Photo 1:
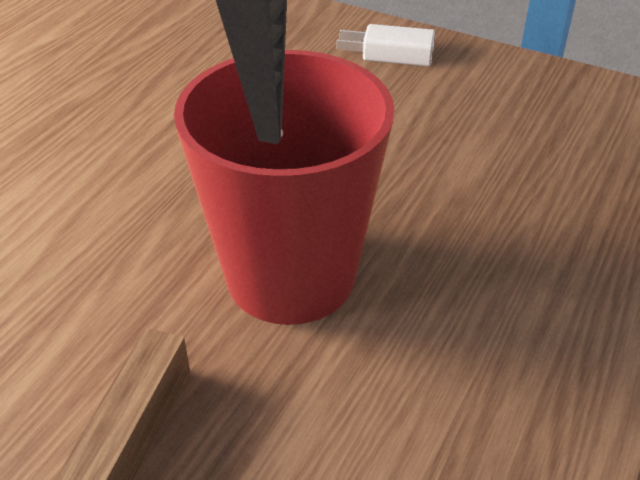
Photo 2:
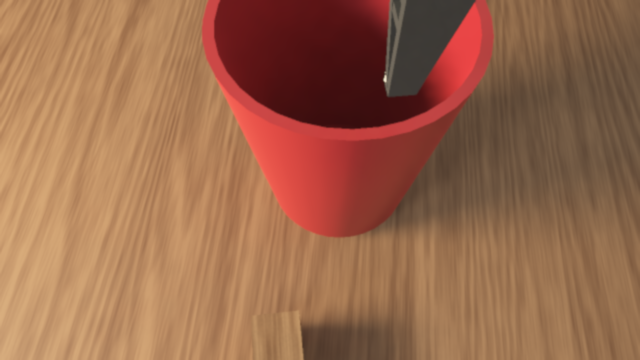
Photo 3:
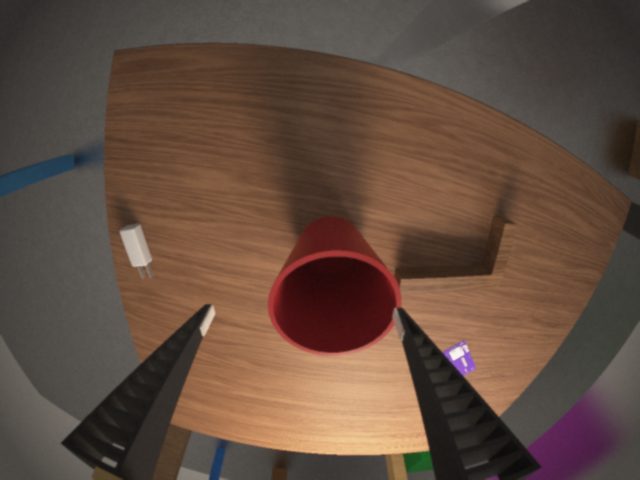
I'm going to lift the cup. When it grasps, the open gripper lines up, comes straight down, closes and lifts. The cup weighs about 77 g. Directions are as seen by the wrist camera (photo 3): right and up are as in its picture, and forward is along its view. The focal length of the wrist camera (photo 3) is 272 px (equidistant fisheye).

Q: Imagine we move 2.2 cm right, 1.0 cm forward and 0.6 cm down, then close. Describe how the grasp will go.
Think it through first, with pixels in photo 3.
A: Open fingertips: [252, 315] and [420, 315]
Their height above the table: 10.1 cm
Way in: clear.
Between the pads: nothing. They close 0.5 cm short of it.
Answer: The fingers miss it, and close on air.
